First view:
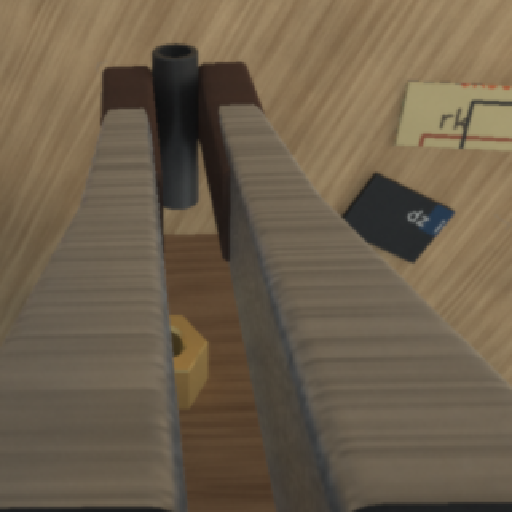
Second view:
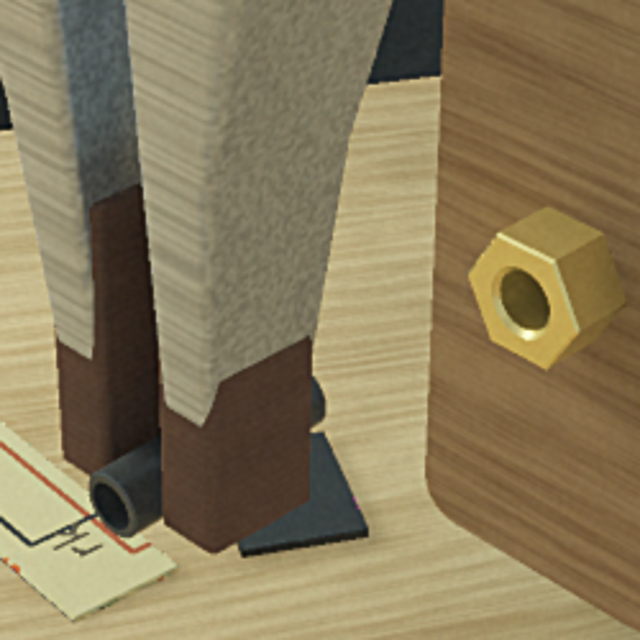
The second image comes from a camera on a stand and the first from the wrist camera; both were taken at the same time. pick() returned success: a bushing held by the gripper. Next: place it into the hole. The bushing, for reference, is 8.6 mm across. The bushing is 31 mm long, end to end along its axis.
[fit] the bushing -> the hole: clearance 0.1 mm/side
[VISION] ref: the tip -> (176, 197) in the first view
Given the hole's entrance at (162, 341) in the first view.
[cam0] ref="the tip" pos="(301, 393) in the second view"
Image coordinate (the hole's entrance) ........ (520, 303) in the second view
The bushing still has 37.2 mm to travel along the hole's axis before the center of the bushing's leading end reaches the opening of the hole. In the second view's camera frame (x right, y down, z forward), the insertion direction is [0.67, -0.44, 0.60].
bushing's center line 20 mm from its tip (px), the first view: (175, 104)
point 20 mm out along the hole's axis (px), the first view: (160, 264)
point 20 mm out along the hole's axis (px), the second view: (417, 362)
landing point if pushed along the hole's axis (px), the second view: (502, 280)
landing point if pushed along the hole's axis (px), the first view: (178, 347)
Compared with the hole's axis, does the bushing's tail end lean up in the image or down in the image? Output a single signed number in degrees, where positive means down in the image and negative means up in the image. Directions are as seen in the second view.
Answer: 1
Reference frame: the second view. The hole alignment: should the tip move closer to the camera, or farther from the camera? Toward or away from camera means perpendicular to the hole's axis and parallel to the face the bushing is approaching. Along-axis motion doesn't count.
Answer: closer
